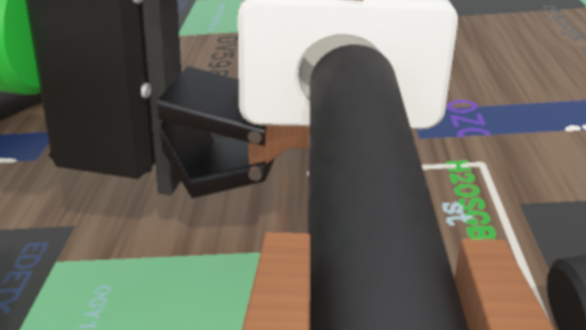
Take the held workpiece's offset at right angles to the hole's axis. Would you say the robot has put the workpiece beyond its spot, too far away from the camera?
Yes

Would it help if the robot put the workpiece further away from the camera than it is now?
No

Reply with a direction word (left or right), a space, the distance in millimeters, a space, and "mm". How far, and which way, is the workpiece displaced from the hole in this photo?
right 3.2 mm

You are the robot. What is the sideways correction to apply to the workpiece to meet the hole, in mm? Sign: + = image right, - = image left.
-3.2 mm
